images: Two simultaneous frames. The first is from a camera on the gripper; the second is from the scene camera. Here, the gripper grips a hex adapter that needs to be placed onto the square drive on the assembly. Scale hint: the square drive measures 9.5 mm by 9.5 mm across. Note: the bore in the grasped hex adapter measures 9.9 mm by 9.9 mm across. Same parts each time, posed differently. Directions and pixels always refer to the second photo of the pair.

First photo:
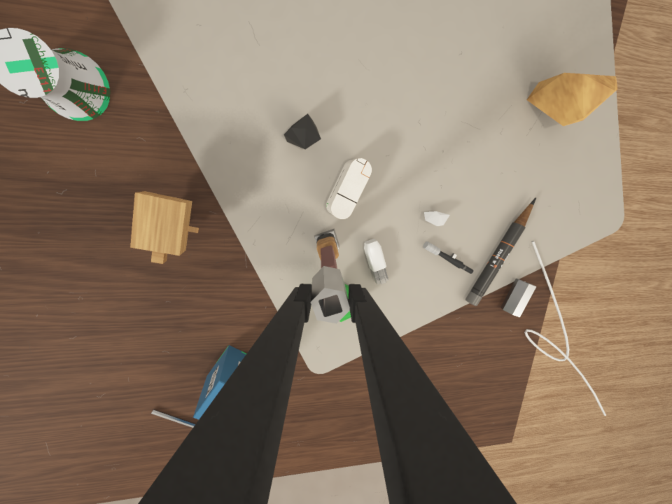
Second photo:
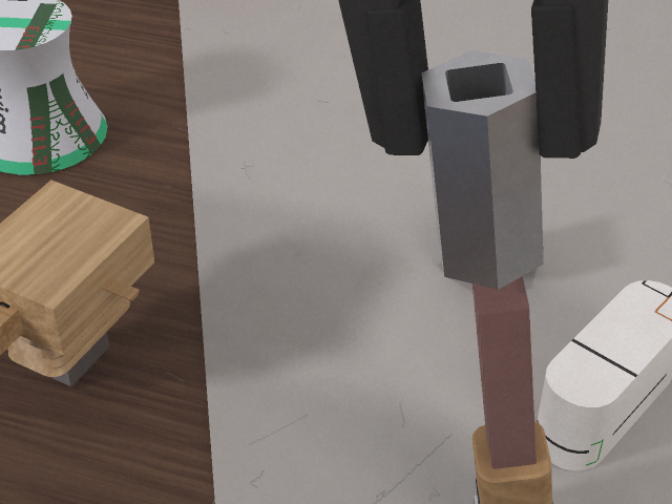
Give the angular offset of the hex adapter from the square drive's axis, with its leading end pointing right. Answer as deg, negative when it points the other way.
-0.4
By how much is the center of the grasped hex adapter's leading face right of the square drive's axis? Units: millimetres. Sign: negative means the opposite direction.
-1.3
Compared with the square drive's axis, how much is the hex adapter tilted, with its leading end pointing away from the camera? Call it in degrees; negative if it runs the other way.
-2.9
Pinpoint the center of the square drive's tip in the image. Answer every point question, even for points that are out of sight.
(500, 293)

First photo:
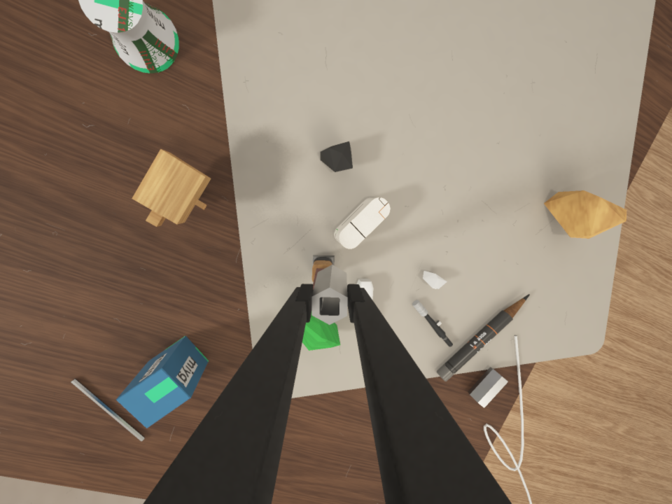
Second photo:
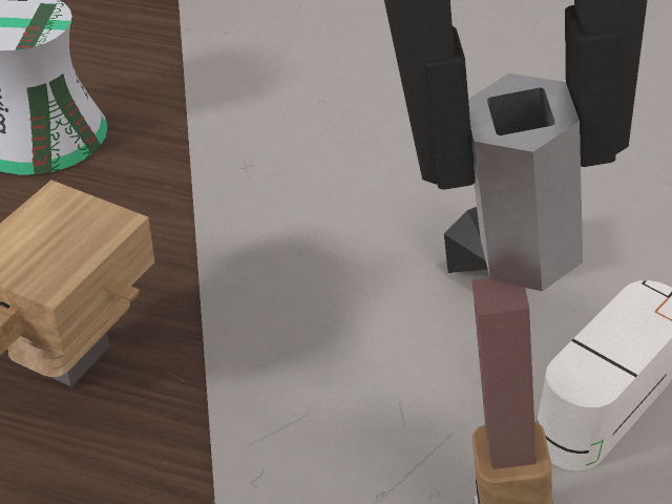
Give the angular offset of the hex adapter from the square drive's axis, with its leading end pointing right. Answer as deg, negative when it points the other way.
1.3
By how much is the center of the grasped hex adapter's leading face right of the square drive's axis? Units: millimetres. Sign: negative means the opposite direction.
6.2
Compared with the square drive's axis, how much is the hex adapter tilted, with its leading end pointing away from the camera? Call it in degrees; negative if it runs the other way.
5.8
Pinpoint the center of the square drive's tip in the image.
(500, 293)

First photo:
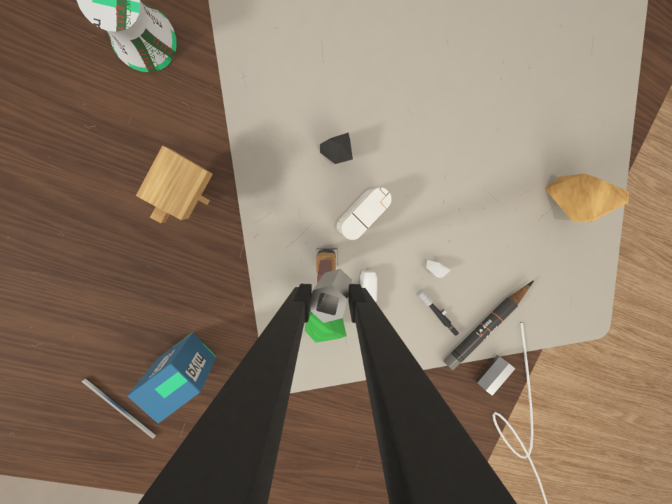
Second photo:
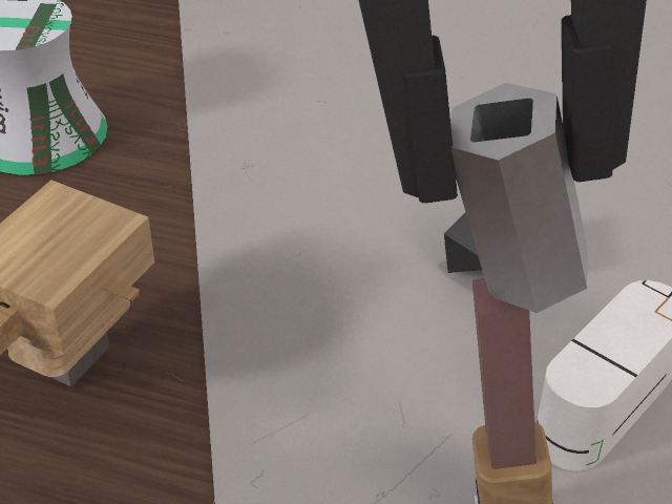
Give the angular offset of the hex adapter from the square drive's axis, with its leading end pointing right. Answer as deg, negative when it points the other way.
8.1
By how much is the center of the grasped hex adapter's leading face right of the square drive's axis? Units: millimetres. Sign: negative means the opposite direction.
7.3
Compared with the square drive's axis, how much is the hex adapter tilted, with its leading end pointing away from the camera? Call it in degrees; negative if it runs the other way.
0.9
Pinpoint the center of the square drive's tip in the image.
(500, 293)

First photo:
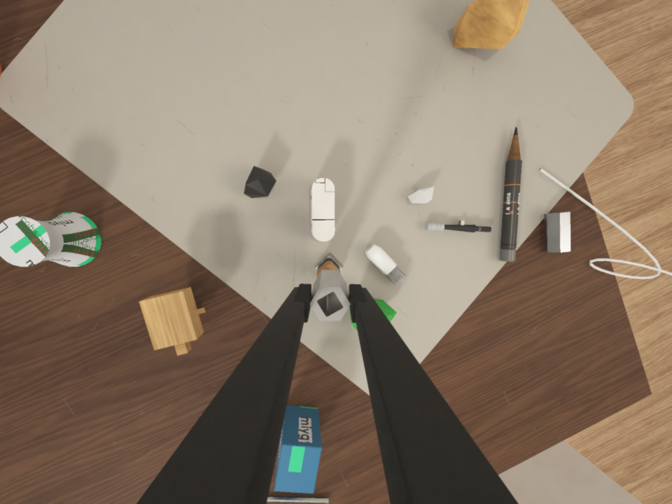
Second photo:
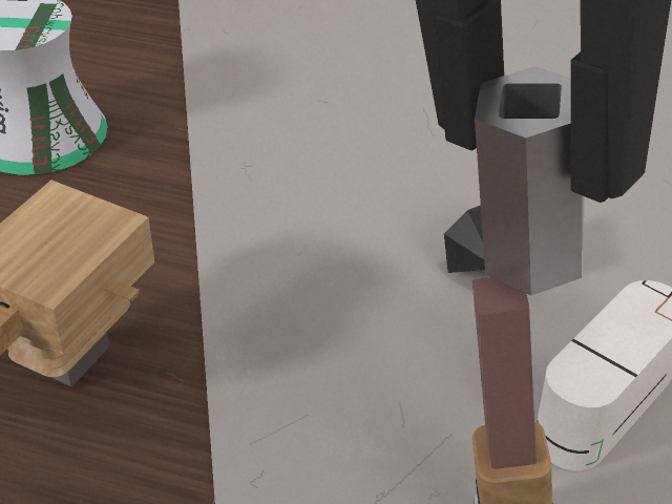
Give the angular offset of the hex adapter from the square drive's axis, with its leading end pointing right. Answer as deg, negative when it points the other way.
-0.4
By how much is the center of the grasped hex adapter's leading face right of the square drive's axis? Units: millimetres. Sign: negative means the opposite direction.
6.8
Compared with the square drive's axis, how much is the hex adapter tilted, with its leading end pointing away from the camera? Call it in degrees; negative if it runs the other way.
-0.1
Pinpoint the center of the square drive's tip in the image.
(500, 293)
